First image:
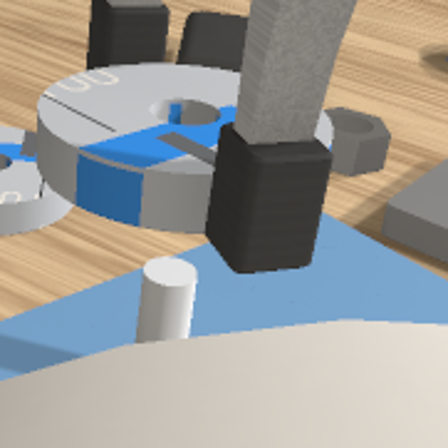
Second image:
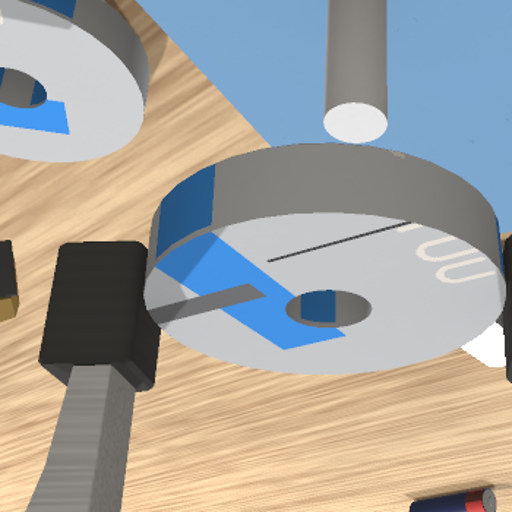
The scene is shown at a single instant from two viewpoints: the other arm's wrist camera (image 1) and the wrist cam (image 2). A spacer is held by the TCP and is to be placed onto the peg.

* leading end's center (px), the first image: (180, 165)
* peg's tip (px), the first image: (170, 271)
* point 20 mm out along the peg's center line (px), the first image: (186, 149)
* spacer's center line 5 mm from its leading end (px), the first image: (183, 131)
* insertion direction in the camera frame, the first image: [-0.10, 0.89, 0.45]
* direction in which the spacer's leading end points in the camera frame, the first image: [-0.07, 0.90, 0.42]
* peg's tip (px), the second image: (355, 123)
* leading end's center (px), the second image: (328, 248)
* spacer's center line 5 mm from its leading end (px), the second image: (328, 287)
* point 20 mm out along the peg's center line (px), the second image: (353, 263)
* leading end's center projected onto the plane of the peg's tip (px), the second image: (332, 114)
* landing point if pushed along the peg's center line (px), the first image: (165, 282)
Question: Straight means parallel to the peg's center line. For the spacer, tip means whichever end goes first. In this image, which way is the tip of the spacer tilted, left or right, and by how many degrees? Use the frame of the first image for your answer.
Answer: Right, 2 degrees
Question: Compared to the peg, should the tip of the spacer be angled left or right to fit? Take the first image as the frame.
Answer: Left.
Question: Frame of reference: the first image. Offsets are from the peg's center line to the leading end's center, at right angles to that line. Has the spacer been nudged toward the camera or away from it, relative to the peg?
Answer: Toward it
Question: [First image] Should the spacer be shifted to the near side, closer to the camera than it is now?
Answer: No
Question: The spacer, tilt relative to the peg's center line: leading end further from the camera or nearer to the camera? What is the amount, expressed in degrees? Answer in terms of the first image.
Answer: nearer, 1°
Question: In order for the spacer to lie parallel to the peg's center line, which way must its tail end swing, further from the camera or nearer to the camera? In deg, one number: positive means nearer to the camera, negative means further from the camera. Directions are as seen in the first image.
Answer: 1
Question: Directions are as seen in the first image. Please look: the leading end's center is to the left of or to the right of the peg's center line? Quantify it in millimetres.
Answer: left, 0.5 mm
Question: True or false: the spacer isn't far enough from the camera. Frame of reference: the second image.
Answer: True
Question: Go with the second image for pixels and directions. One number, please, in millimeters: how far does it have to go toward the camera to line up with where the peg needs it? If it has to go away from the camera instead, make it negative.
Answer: -1.5 mm
